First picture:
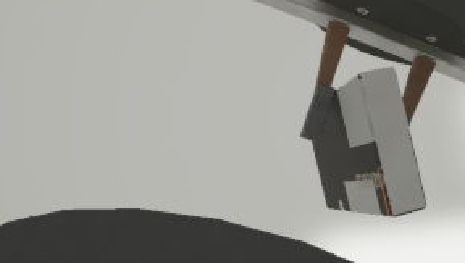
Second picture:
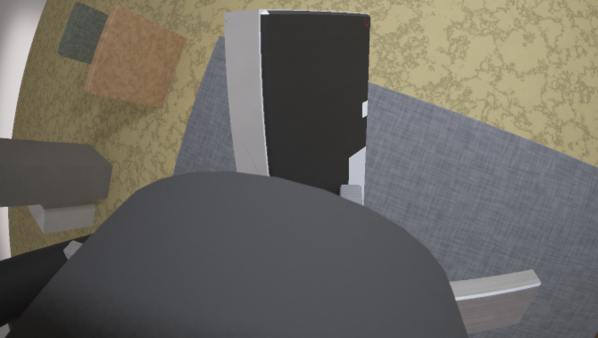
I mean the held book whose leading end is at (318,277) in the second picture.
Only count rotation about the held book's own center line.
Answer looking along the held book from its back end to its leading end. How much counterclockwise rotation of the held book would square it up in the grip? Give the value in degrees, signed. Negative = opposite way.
31
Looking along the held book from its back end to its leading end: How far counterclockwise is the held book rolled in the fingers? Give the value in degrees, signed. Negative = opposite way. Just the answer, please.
-31
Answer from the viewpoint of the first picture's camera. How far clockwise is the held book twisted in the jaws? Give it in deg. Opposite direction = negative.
-31
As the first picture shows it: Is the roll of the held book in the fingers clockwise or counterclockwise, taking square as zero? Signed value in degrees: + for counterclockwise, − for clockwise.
31
